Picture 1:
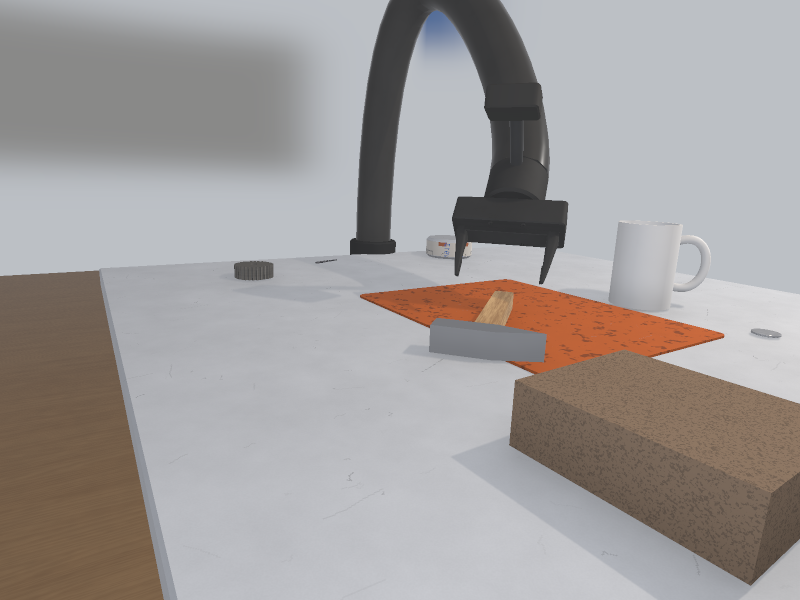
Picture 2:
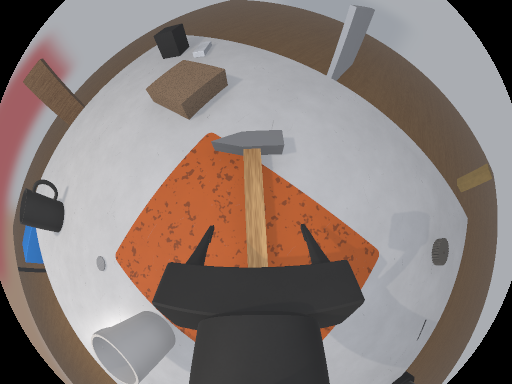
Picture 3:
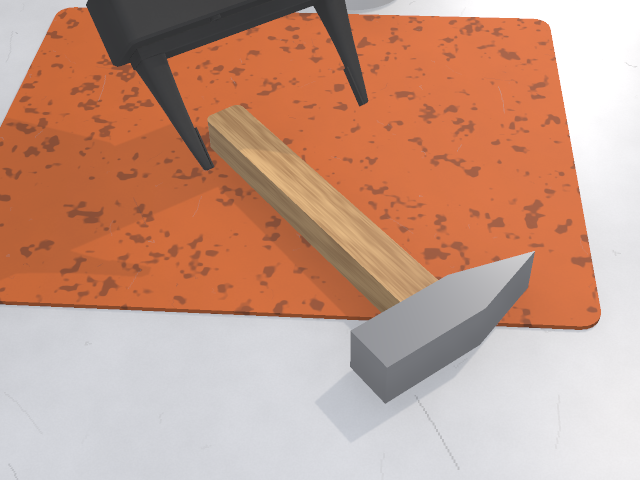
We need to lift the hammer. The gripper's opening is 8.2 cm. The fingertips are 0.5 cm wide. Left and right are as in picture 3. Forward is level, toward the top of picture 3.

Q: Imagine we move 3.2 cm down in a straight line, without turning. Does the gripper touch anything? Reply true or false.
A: false
